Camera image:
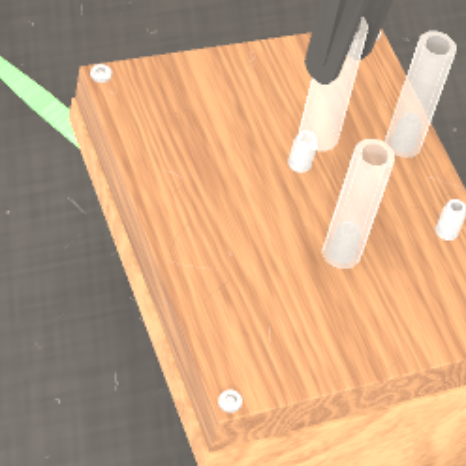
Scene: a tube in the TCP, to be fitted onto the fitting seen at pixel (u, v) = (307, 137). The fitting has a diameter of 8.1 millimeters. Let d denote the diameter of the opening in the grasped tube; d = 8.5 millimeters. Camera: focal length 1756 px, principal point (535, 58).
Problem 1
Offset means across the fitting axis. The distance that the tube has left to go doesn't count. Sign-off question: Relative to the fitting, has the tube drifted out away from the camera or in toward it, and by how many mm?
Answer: In toward the camera, 17 mm

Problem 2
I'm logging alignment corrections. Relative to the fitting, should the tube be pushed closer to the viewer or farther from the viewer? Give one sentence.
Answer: It should be pushed farther from the viewer.
